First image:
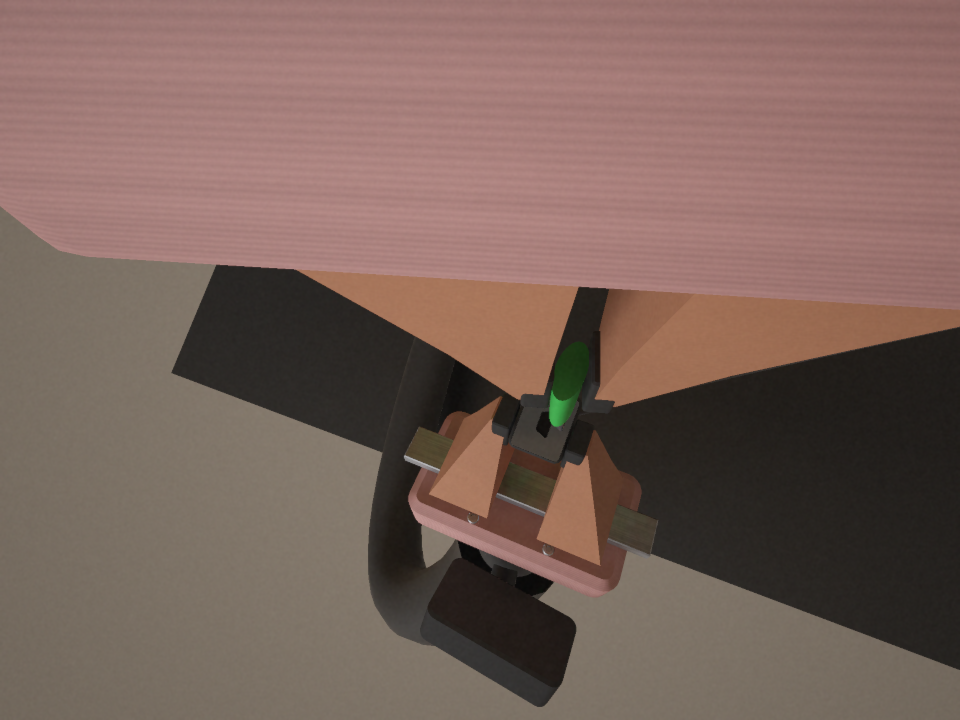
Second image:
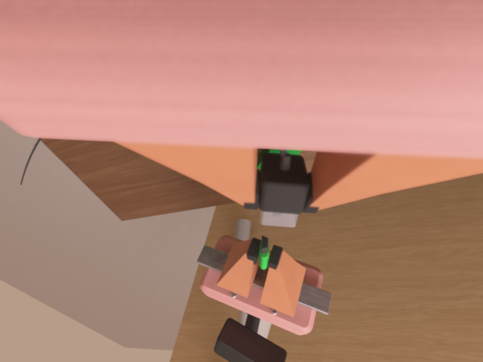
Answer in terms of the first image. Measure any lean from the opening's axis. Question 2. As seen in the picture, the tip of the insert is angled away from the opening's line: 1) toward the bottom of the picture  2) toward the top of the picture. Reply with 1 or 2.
1

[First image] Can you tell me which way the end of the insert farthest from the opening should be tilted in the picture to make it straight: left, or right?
Left

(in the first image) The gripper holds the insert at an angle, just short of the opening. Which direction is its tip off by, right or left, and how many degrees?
Left, 3 degrees

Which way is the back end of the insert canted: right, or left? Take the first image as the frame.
It's canted right.

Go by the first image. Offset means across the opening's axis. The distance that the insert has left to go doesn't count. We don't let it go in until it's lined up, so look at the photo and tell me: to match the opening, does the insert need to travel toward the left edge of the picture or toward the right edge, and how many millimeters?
Toward the left edge, 4.0 mm

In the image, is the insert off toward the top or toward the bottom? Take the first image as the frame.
Top

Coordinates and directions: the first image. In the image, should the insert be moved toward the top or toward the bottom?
Bottom

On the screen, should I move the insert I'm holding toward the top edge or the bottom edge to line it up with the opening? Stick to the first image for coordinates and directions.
bottom
